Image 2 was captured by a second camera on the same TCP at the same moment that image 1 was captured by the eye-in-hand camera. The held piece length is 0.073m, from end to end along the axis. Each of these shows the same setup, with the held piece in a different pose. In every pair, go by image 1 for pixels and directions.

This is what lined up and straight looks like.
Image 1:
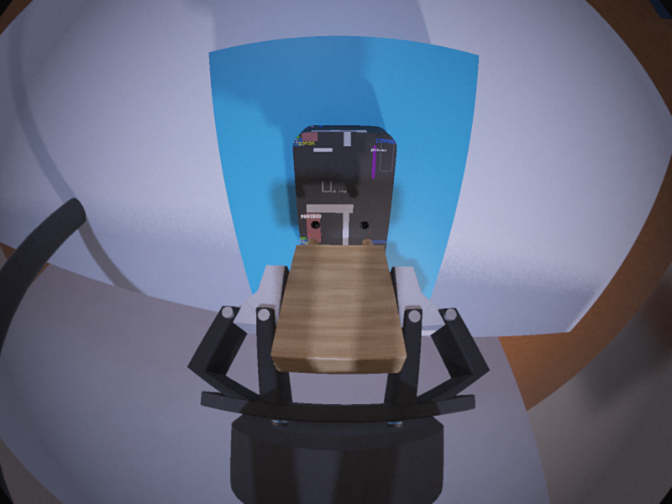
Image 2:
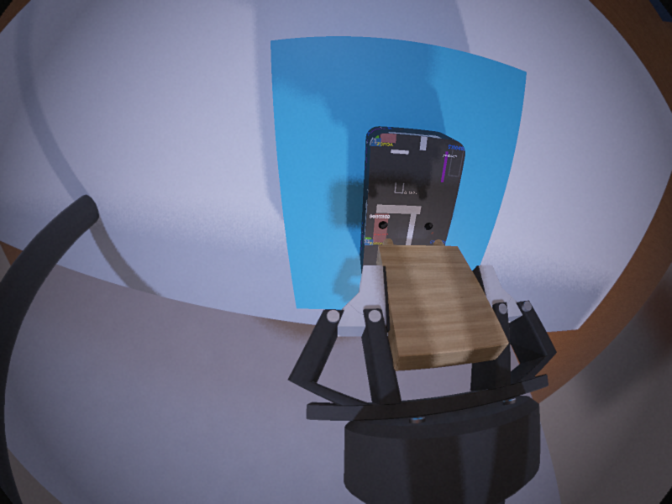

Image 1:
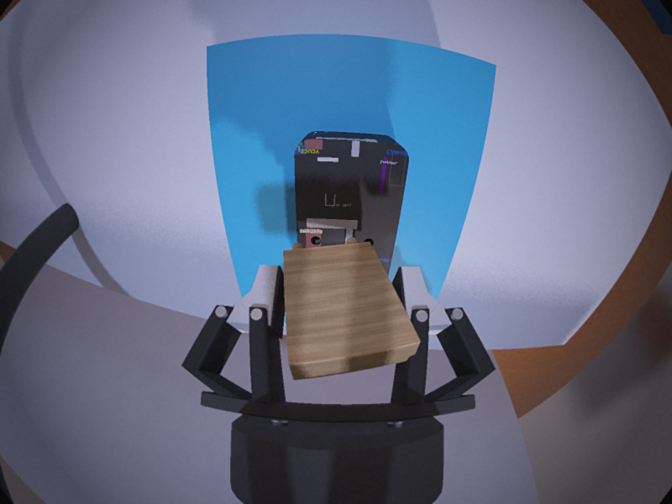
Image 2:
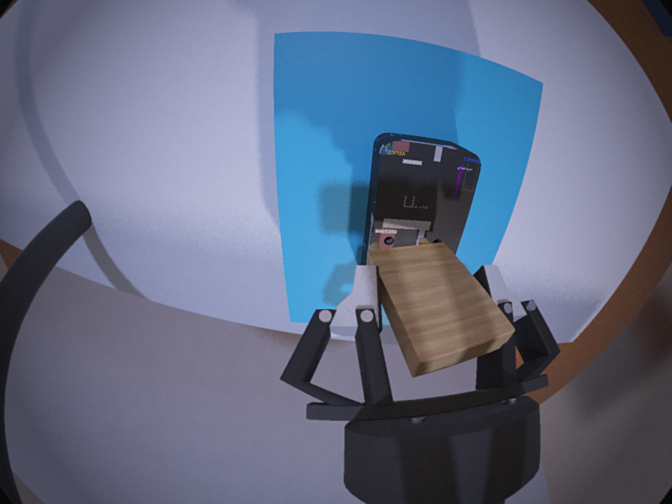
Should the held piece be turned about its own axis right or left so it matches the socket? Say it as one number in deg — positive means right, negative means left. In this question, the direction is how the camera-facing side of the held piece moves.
+2

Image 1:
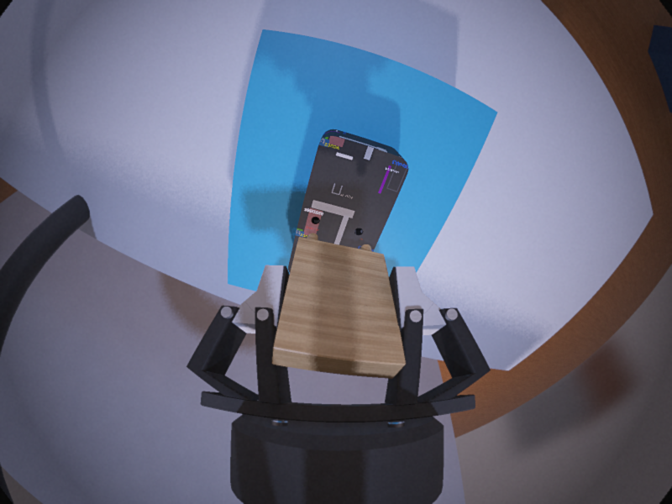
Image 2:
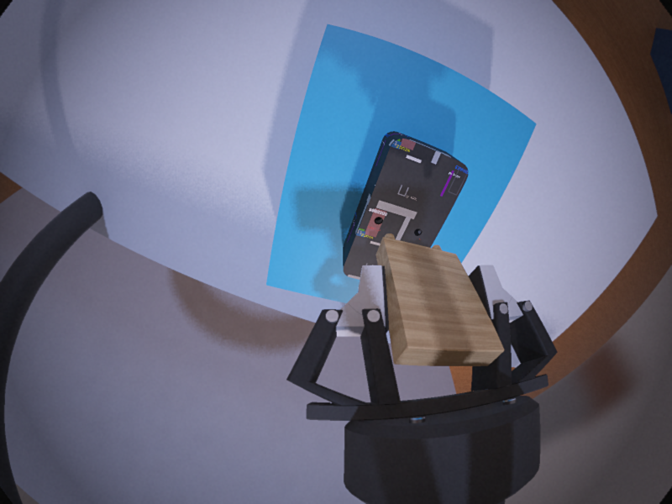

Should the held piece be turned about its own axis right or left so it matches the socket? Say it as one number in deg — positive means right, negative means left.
+3

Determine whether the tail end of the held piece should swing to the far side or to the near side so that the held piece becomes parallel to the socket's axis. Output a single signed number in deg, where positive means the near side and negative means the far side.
0

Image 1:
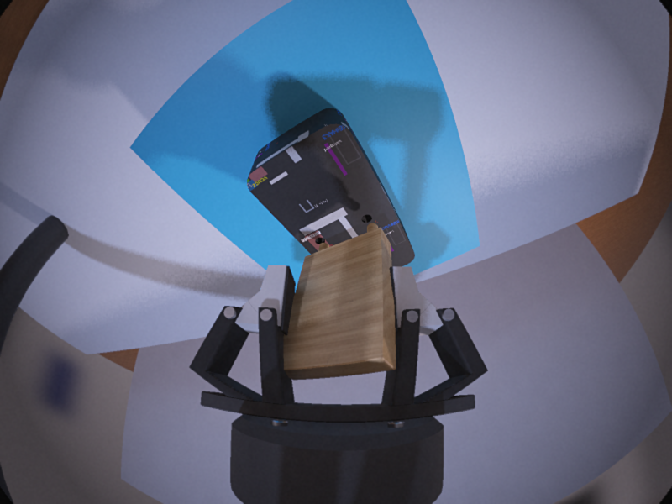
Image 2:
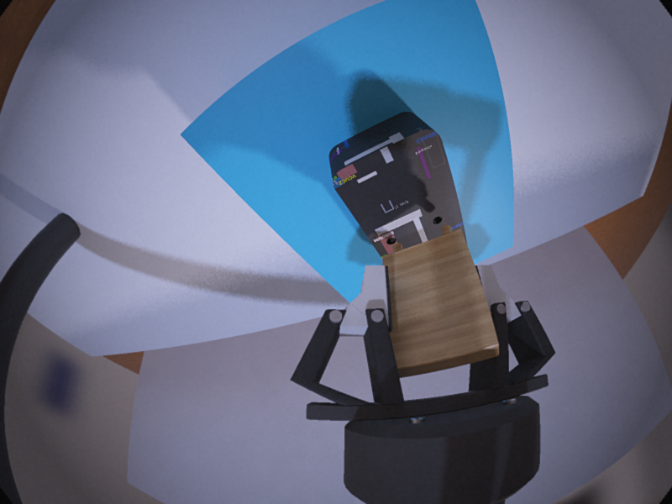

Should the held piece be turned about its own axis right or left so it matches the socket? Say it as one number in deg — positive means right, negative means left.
+2

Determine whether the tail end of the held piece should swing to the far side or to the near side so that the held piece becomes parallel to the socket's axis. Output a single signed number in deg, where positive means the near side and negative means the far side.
-5

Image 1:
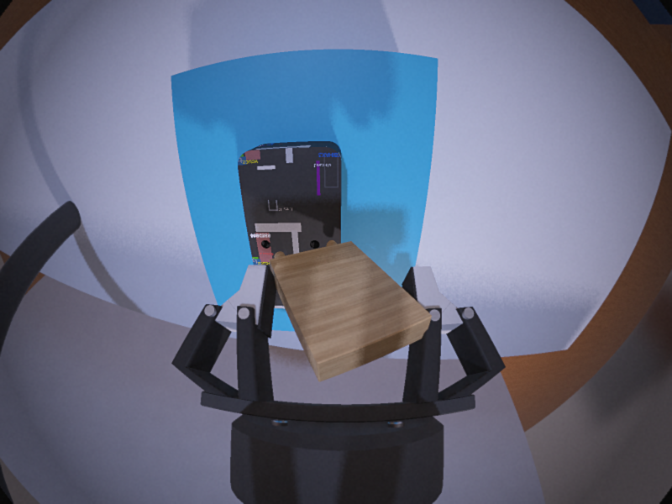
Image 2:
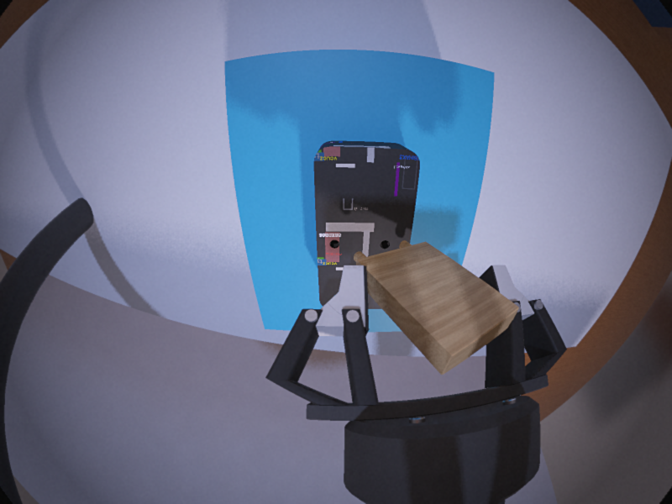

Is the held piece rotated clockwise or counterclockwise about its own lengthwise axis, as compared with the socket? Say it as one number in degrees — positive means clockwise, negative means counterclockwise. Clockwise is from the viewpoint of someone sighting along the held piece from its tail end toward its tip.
0

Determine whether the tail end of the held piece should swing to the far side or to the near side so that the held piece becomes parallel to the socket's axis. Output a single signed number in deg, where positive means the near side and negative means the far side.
-10

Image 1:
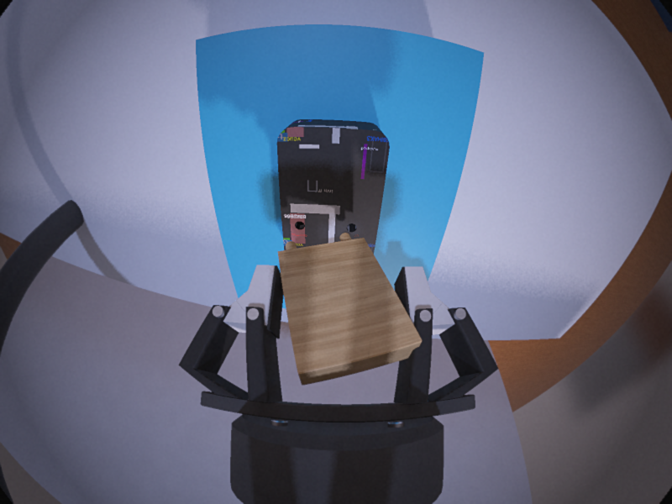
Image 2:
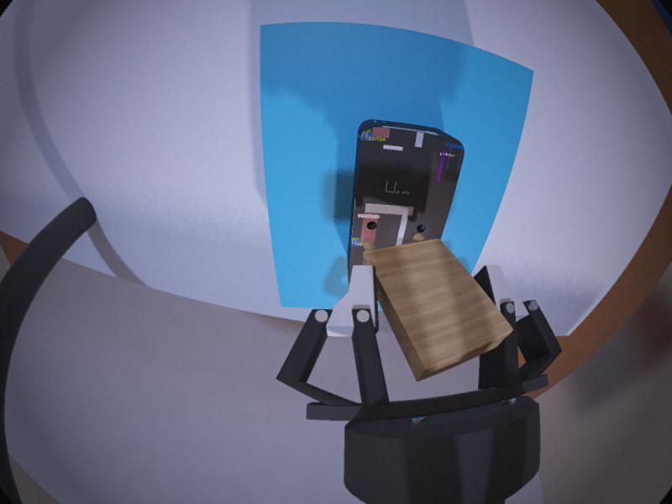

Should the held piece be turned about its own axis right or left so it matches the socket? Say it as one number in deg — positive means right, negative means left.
+3
